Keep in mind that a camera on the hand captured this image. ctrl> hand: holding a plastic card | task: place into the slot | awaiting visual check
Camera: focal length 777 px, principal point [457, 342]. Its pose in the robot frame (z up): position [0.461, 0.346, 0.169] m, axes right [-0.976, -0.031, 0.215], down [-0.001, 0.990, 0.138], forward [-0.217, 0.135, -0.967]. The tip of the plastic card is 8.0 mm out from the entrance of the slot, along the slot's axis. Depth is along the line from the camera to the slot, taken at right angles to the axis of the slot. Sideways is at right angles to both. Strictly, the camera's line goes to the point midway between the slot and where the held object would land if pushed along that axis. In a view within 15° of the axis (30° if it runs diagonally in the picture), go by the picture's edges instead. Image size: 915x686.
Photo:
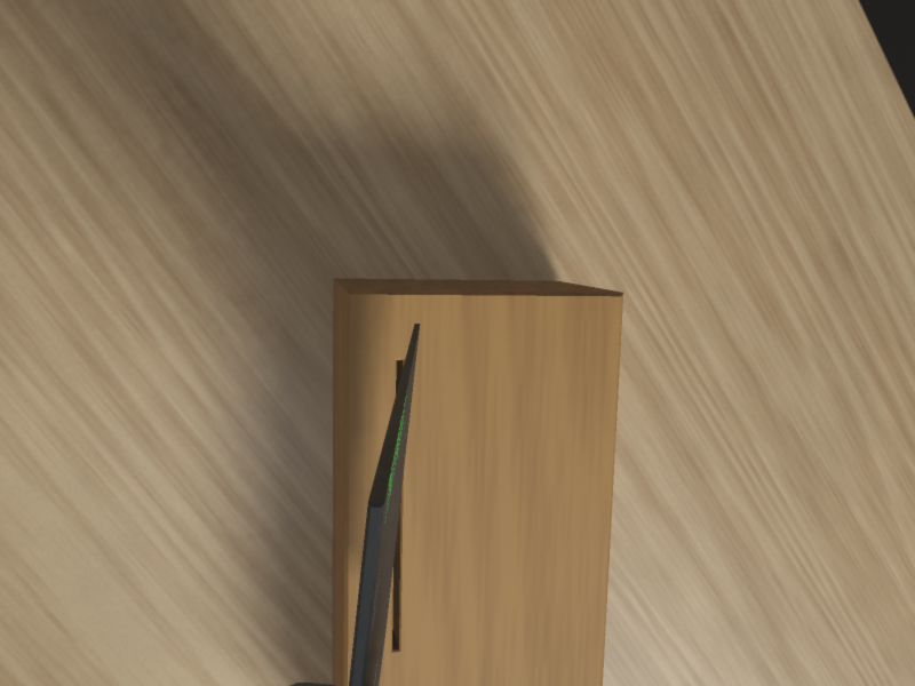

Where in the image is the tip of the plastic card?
[399, 481]
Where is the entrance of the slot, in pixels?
[397, 509]
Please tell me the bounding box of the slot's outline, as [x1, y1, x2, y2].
[392, 366, 403, 645]
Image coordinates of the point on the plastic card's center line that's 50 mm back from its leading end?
[376, 632]
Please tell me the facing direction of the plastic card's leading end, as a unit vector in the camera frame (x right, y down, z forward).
[-0.02, -0.14, 0.99]
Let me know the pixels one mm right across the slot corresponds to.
5.6
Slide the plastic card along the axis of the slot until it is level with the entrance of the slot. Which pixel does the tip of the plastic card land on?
[393, 467]
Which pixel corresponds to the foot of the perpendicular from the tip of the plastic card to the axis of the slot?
[404, 525]
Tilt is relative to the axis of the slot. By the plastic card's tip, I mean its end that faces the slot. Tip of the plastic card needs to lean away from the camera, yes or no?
No
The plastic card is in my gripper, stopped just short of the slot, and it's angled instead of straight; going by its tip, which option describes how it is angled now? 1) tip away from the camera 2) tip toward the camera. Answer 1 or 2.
1
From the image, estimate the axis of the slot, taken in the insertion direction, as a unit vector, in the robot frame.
[0.00, 0.00, -1.00]
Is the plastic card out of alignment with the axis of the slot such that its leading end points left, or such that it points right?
Right
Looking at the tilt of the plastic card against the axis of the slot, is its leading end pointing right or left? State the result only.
Right
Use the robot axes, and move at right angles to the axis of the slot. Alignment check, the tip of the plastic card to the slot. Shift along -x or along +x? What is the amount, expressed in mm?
-x, 0.9 mm
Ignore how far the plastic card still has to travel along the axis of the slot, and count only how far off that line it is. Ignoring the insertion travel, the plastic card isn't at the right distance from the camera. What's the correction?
Move it farther from the camera.
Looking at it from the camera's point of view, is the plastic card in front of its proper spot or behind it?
front
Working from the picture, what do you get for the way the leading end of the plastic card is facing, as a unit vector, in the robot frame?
[-0.19, 0.00, -0.98]
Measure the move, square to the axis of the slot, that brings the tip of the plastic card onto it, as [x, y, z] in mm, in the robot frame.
[-0.9, 7.7, 0.0]
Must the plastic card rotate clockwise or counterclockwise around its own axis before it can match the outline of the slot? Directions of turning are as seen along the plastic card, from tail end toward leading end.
Counterclockwise
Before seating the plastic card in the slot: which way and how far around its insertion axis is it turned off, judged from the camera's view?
clockwise 5°
